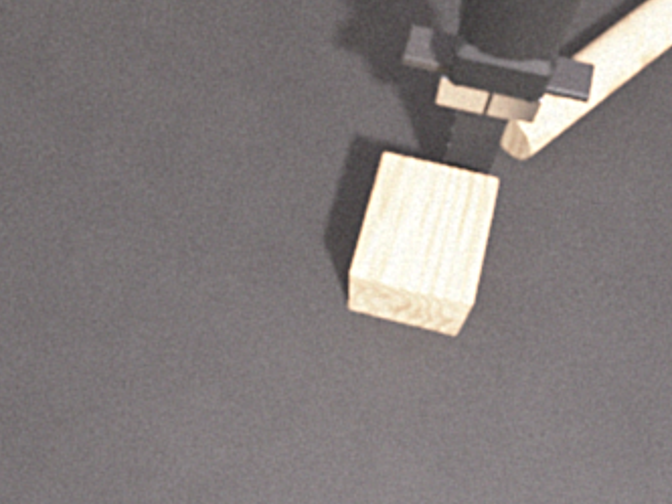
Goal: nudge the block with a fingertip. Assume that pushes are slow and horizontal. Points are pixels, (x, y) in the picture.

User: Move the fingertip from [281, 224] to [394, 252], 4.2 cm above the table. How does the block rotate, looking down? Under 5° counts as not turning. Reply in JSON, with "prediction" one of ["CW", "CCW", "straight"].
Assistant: {"prediction": "CCW"}
